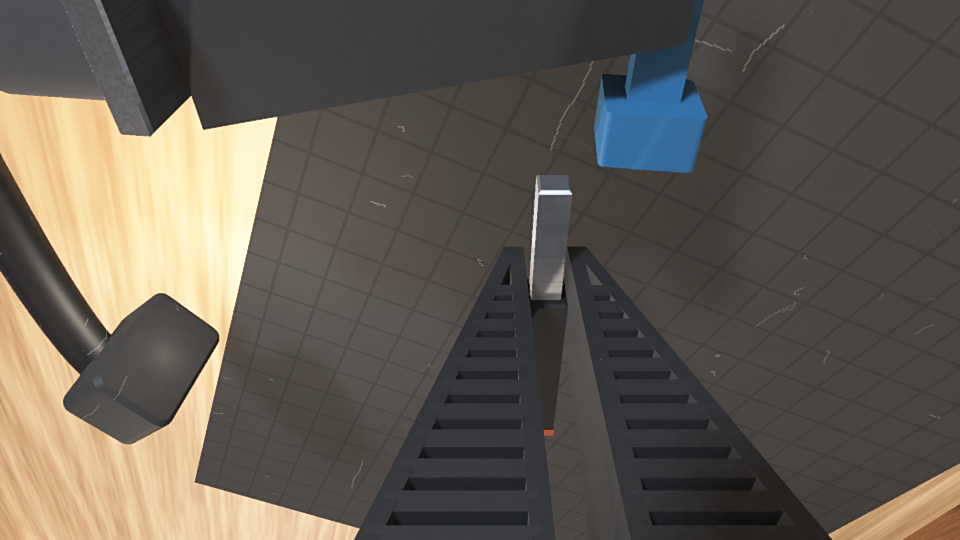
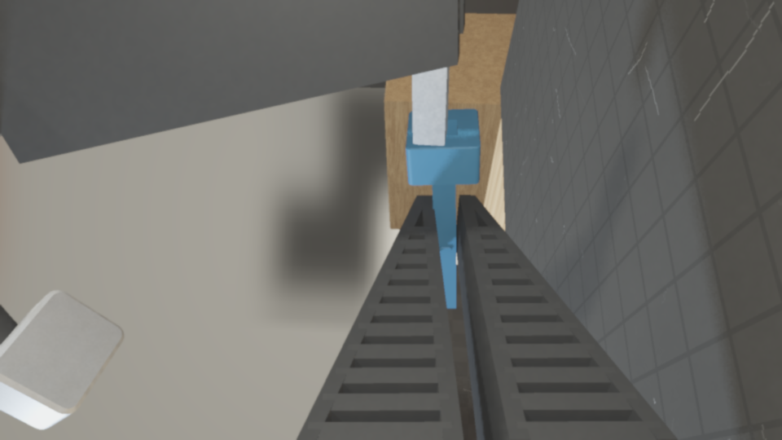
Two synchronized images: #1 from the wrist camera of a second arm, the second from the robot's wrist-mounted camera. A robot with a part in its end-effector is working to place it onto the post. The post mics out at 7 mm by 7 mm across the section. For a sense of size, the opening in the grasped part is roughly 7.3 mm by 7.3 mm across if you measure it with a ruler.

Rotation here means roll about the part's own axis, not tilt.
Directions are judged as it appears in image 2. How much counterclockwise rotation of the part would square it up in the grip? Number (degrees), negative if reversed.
4.4

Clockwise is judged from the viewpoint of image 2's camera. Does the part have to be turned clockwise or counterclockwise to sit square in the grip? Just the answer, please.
counterclockwise

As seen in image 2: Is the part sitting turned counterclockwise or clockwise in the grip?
clockwise

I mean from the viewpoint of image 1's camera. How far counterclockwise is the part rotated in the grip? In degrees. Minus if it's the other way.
4.4
